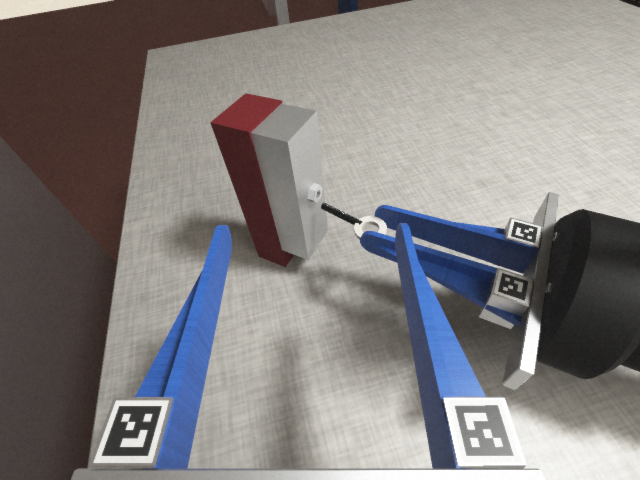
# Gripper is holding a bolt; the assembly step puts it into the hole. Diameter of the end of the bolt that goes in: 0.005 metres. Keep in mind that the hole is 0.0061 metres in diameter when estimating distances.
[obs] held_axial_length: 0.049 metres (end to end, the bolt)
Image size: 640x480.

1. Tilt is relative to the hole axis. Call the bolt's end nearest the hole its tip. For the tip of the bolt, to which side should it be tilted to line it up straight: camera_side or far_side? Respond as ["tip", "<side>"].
["tip", "camera_side"]
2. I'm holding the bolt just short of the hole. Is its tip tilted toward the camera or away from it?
Away from the camera.
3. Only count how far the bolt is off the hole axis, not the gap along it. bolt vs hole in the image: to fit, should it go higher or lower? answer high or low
high
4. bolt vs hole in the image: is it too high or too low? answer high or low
low
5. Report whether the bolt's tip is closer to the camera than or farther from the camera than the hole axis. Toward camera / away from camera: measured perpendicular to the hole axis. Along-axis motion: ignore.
Farther
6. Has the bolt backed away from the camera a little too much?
Yes
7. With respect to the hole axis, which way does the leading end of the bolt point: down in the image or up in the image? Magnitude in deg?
8 deg up
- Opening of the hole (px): x=318, y=194
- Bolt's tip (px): x=322, y=205
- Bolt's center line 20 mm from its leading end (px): x=346, y=217
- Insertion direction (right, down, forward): [-0.88, -0.31, 0.35]
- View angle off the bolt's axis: 61 deg
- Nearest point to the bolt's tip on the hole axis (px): x=322, y=195
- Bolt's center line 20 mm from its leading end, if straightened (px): x=349, y=213
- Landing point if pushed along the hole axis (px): x=319, y=204
